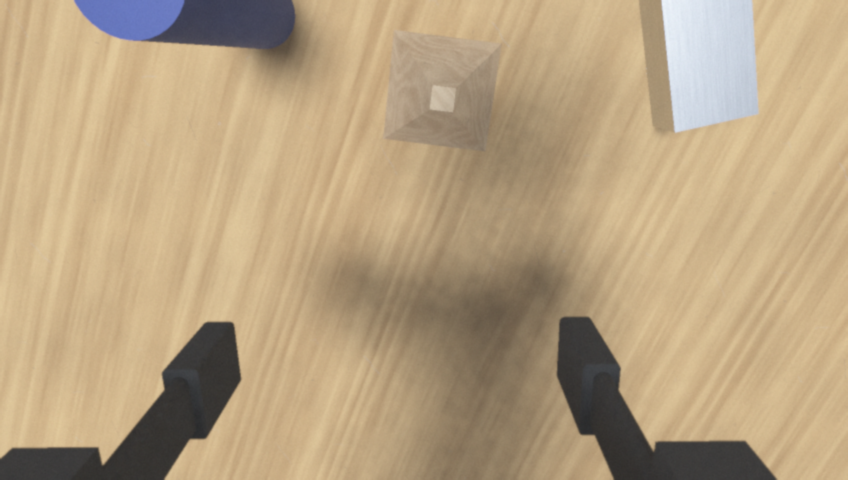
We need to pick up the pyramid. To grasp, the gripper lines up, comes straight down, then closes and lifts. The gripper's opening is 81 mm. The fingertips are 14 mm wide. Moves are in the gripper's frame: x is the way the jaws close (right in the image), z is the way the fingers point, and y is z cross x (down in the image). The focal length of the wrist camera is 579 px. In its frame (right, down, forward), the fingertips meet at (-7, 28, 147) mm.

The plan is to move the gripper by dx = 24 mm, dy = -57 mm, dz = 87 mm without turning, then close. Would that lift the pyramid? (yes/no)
yes

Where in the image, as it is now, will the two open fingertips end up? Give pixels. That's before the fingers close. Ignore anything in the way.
(359, 98) and (580, 94)

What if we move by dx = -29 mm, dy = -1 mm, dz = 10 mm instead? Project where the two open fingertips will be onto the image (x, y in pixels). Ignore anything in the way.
(143, 332) and (441, 328)

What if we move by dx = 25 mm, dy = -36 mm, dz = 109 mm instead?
(370, 147) and (566, 143)

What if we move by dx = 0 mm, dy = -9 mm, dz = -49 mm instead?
(140, 440) and (620, 435)

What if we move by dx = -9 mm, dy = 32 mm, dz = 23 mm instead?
(244, 407) and (506, 404)
